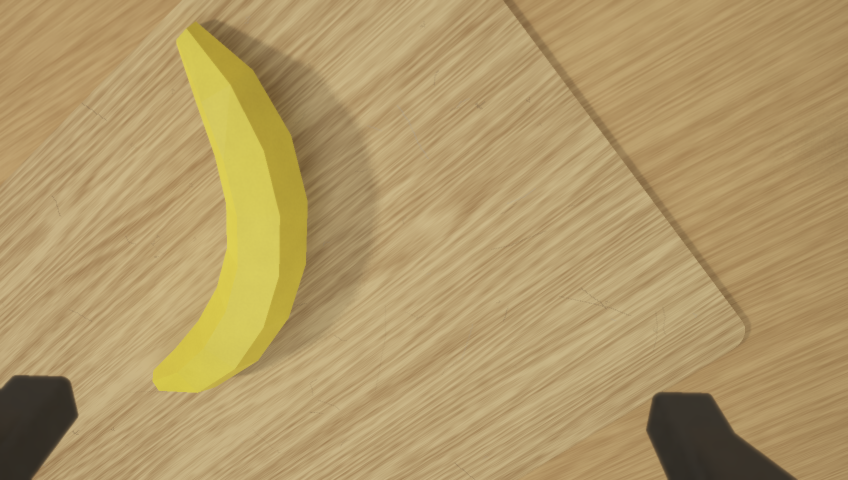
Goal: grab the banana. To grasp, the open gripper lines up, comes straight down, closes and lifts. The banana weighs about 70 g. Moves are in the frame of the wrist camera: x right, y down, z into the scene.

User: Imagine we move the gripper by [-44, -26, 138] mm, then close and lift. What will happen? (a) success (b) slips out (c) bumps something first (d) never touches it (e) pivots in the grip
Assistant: a

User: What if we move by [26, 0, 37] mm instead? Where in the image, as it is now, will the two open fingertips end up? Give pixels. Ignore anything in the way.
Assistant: [275, 358] and [708, 370]

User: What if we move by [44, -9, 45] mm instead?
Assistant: [355, 316] and [767, 327]
